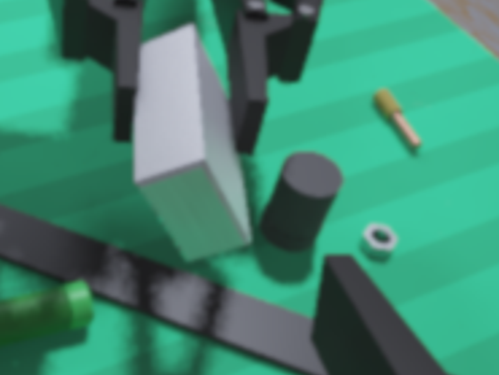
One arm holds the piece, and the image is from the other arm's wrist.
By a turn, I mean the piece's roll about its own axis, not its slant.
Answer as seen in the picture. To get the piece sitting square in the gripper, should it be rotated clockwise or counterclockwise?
Clockwise
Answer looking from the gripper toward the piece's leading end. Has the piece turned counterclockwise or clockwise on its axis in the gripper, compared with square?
Clockwise
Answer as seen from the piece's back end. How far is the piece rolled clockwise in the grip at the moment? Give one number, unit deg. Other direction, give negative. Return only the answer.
32
